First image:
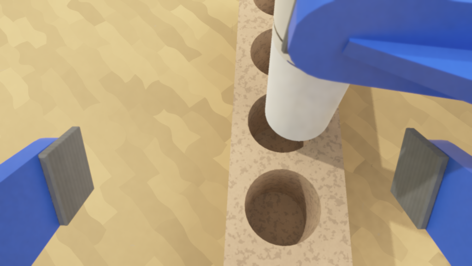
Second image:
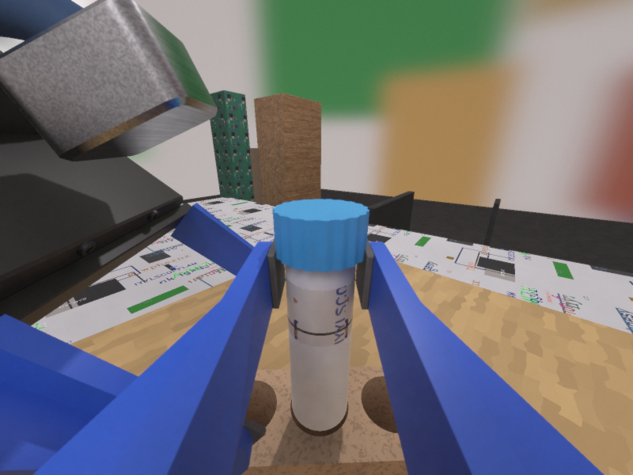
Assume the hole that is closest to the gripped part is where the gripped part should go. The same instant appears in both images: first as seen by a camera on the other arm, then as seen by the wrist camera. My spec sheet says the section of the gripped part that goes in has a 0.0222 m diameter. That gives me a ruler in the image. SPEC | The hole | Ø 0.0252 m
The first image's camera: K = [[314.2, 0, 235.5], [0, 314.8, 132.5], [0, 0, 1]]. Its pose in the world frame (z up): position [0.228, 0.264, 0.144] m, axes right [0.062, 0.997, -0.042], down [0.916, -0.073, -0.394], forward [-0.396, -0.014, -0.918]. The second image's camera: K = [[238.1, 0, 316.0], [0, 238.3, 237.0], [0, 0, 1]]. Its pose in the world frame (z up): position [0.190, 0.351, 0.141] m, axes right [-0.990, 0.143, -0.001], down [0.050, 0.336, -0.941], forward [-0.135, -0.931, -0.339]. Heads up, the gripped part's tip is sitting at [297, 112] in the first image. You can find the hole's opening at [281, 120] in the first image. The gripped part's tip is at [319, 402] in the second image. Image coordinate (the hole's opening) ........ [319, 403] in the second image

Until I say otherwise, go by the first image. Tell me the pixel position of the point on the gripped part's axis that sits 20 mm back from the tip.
[306, 80]

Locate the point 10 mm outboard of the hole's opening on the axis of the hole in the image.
[284, 108]

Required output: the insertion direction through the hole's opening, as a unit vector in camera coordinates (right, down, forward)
[0.04, 0.39, 0.92]

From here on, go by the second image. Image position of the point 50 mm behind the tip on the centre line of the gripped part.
[320, 297]

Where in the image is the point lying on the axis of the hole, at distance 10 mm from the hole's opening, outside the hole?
[319, 387]

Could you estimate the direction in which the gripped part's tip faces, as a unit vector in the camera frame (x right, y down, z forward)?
[0.00, 0.94, 0.34]

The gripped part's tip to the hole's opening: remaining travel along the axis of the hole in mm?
7 mm

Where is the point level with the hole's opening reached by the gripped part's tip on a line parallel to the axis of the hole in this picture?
[319, 415]

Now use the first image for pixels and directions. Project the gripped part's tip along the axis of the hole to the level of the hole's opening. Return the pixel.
[294, 121]

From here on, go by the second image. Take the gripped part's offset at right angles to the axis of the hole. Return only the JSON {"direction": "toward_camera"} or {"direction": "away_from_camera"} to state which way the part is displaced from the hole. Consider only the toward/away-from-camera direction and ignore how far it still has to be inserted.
{"direction": "toward_camera"}

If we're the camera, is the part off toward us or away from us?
toward us

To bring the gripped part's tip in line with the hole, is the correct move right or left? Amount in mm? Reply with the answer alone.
0 mm
